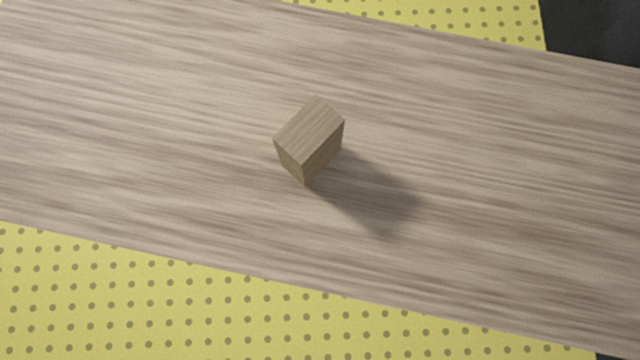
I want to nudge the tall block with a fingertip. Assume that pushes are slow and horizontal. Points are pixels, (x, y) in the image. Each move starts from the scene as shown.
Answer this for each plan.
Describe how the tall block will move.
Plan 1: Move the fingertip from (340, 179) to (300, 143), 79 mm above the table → It starts to tip over.
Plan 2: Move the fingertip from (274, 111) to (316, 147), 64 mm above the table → It starts to tip over.
